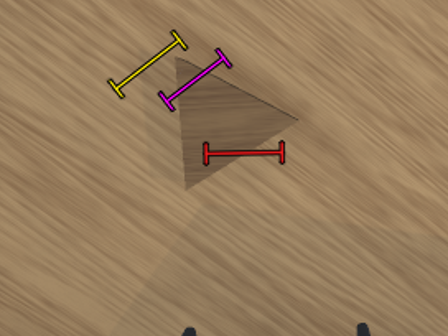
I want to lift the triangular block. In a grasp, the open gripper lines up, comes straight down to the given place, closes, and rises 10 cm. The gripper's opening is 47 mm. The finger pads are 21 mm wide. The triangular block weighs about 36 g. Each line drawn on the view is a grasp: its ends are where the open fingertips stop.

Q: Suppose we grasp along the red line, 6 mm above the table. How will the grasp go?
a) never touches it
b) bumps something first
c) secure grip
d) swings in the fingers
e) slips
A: b
